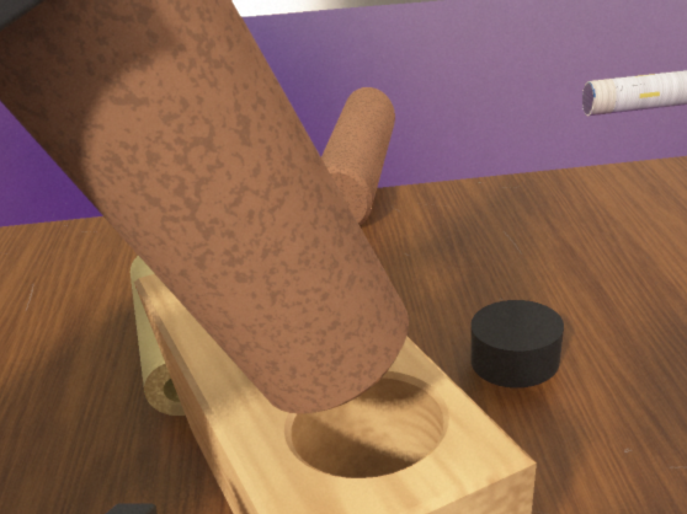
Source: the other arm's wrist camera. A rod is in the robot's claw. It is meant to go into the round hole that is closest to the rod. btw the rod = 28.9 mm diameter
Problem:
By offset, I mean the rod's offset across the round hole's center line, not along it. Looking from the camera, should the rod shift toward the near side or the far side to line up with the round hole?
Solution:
Far side
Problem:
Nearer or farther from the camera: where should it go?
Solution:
farther
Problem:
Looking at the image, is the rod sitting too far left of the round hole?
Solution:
Yes
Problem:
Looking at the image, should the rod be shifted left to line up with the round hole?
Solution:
No
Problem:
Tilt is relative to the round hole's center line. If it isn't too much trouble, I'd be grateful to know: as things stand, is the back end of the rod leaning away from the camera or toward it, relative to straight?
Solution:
Toward
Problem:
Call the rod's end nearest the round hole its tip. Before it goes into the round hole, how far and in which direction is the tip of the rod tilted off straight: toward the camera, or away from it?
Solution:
4° away from the camera
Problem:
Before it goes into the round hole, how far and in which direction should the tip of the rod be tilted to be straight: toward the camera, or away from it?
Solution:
4° toward the camera
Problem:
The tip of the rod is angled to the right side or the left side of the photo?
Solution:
It is angled to the right side.
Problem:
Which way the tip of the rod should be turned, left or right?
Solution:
It should be turned to the left.
